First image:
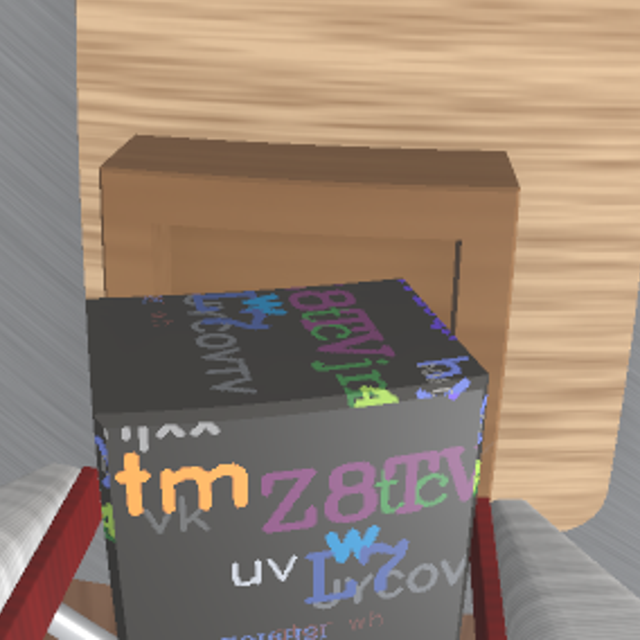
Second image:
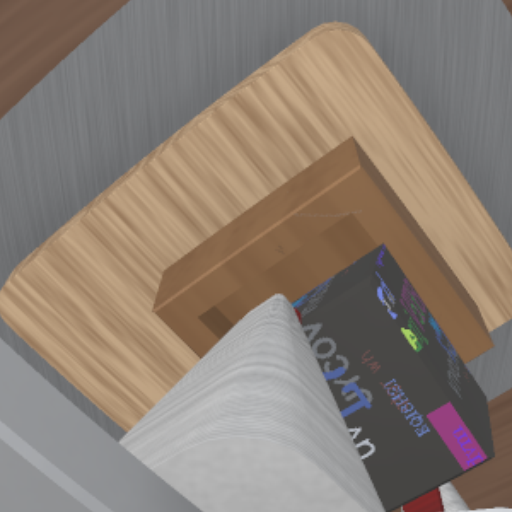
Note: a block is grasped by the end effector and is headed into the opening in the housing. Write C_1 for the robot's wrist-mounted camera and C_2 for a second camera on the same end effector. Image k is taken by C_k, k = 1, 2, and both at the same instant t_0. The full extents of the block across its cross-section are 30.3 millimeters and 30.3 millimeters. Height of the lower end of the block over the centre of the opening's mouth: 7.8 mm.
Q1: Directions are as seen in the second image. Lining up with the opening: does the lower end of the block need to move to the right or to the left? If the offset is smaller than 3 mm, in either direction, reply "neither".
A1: left
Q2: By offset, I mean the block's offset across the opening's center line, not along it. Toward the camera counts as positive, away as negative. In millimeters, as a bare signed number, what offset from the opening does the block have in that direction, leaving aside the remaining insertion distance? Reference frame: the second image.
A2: -2.8
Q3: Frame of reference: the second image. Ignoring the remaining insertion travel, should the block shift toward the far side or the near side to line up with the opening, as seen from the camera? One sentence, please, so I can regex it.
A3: It should shift toward the near side.
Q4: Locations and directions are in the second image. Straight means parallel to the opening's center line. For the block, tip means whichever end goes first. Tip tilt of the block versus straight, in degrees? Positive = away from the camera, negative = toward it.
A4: +17°
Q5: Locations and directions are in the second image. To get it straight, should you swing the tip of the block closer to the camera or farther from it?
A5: closer
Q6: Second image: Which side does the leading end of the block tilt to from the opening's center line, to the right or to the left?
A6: right
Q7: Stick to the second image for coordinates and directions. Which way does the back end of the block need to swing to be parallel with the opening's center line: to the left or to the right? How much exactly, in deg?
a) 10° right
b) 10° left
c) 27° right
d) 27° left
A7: a
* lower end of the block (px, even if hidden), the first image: (248, 422)
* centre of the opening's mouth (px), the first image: (301, 370)
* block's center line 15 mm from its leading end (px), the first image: (281, 509)
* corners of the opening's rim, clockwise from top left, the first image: (150, 223), (461, 239), (442, 494), (162, 475)
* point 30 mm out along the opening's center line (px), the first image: (262, 545)
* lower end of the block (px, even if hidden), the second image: (358, 368)
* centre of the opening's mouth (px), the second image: (328, 331)
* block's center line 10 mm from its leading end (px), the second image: (351, 392)
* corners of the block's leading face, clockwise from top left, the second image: (239, 342), (382, 248), (479, 394), (336, 473)
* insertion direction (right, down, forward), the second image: [-0.03, -0.51, 0.86]
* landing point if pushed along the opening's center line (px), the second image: (354, 341)
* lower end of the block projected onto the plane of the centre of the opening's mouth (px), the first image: (259, 385)
